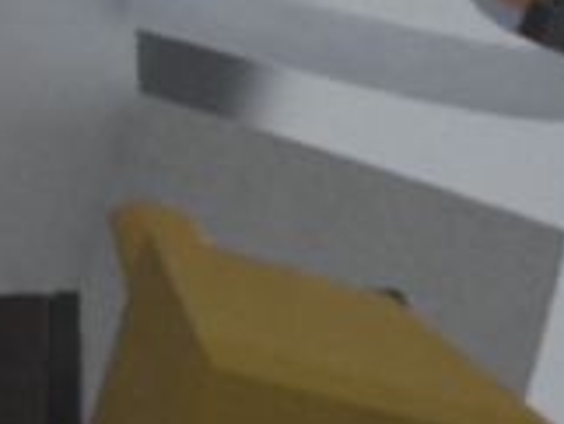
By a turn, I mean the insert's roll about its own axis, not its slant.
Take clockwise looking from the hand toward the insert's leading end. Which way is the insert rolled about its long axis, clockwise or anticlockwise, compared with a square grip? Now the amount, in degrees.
Clockwise, 16°
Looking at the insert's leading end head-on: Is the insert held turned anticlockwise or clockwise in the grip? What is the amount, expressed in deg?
Anticlockwise, 16°
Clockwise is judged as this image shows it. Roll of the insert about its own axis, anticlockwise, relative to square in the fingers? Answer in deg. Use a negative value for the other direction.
-16
